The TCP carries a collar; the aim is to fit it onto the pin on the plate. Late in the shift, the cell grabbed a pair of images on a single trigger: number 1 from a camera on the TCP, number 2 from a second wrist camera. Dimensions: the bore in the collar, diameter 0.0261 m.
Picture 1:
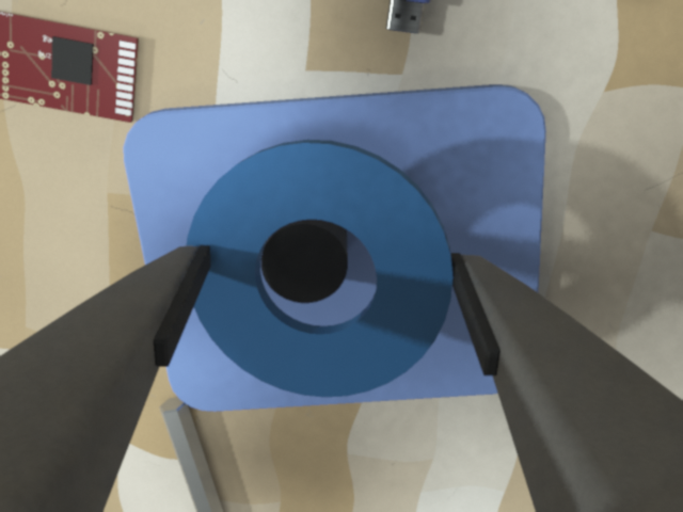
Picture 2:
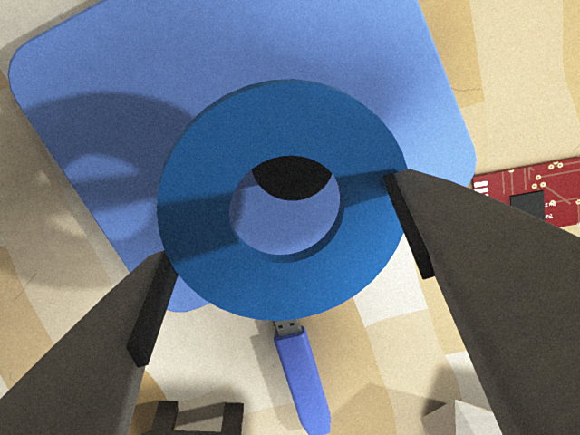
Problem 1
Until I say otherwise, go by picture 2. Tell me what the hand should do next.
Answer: Swing the collar's rear end 9° left, pivoting on its leading end. Shift the collar 2 mm right and 6 mm to the near side. Then push it straight on.
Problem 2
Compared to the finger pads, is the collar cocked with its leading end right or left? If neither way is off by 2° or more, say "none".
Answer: left
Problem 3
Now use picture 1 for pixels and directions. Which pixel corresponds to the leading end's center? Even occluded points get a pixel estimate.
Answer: (318, 271)
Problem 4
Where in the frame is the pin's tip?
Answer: (304, 264)
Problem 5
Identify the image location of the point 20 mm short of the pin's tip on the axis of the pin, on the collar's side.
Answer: (299, 303)
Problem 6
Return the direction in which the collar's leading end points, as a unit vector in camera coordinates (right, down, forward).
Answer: [0.15, -0.33, 0.93]
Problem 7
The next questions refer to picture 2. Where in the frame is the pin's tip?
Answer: (292, 161)
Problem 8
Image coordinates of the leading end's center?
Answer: (284, 203)
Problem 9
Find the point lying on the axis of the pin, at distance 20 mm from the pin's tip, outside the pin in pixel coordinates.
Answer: (293, 190)
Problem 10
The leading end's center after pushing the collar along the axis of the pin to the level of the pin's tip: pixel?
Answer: (284, 183)
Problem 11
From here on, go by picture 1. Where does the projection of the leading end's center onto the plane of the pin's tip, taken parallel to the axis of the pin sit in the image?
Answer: (320, 247)
